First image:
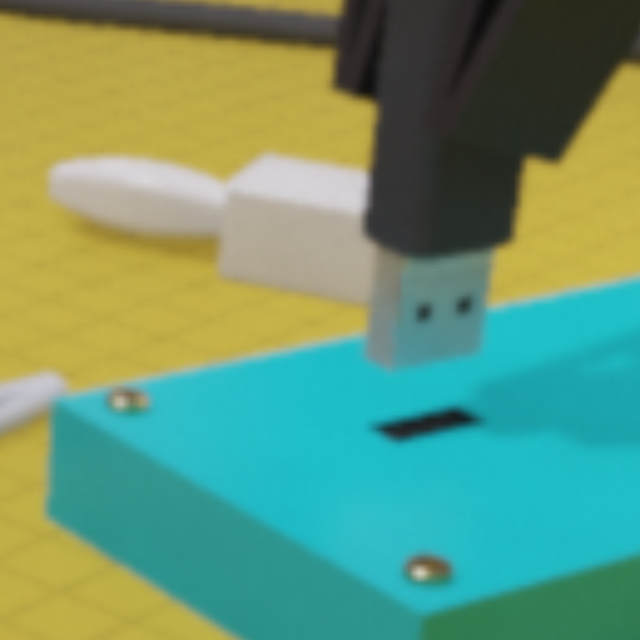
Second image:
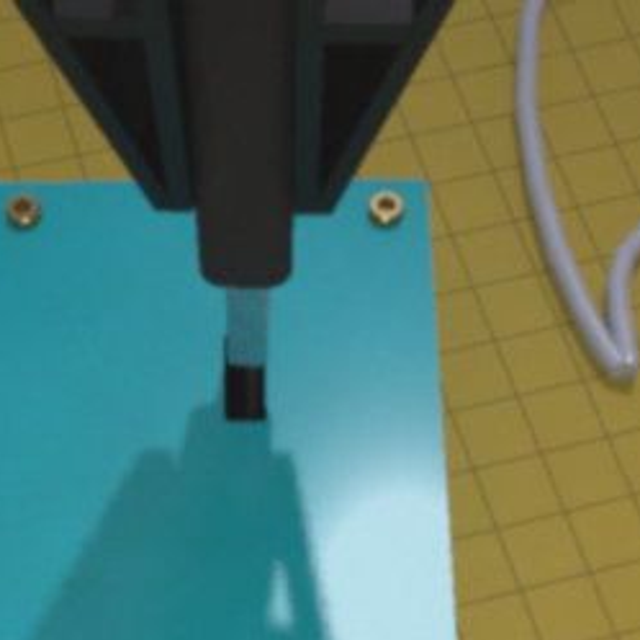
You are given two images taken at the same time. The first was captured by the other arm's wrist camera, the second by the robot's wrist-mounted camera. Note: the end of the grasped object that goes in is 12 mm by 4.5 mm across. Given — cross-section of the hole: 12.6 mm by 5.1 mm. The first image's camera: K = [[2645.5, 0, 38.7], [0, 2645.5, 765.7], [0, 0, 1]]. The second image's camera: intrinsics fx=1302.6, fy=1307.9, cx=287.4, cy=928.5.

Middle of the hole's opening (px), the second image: (245, 377)
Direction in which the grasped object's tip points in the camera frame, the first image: [-0.05, 0.87, 0.49]
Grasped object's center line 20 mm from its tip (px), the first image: (447, 160)
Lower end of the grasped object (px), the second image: (249, 323)
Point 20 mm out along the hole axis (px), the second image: (240, 242)
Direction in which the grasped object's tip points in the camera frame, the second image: [-0.01, 0.31, 0.95]
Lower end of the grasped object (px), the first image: (422, 356)
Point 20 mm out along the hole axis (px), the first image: (452, 233)
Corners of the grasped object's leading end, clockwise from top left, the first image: (361, 358), (452, 340), (482, 354), (390, 373)

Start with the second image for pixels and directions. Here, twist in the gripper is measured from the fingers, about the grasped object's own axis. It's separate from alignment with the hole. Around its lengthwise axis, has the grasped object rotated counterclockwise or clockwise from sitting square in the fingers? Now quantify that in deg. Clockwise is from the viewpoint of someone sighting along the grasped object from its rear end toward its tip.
0°
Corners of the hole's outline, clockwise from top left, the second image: (223, 334), (265, 334), (266, 421), (223, 421)
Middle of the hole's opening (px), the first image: (427, 424)
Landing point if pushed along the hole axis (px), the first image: (413, 424)
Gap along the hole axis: 7 mm

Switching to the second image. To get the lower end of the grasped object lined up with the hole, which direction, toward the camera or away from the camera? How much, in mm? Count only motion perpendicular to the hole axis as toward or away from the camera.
Toward, 1 mm

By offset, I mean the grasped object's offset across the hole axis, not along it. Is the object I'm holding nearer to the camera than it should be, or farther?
It's farther than it should be.
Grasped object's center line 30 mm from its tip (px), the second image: (242, 81)
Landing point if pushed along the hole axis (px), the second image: (250, 368)

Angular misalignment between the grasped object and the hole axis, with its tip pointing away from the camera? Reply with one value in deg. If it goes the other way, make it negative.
0
